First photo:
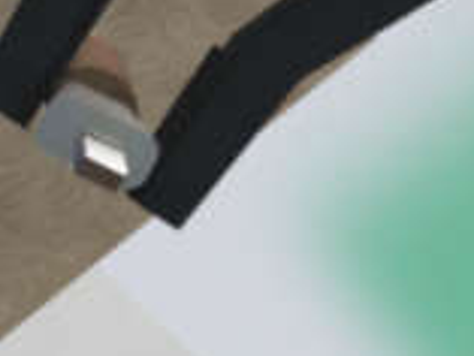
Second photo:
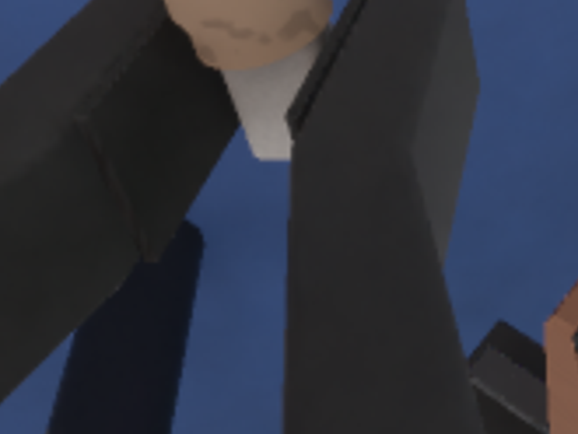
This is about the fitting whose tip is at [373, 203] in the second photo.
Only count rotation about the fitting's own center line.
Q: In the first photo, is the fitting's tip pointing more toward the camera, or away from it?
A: toward
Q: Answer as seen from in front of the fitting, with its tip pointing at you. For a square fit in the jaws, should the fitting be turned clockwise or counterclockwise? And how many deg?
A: 6° clockwise
